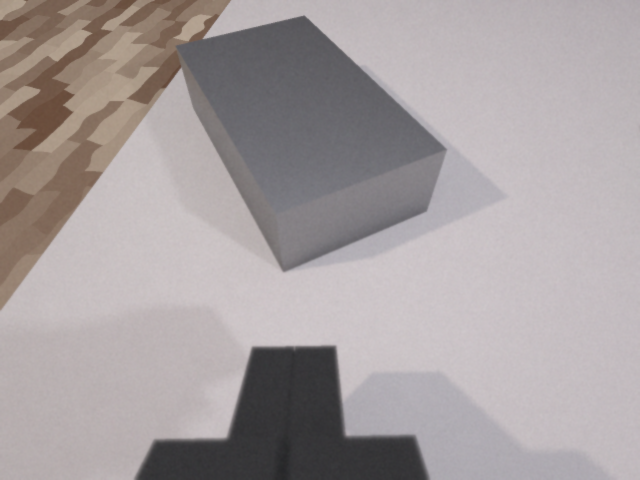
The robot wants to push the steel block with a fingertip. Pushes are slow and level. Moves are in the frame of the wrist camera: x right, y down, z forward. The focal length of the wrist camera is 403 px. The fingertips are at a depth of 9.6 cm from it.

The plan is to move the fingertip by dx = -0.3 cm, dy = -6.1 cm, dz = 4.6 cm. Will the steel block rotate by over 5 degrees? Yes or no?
No

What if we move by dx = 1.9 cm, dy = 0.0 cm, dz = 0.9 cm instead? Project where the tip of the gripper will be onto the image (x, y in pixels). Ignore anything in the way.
(370, 363)

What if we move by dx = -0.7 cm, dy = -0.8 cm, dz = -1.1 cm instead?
(257, 354)
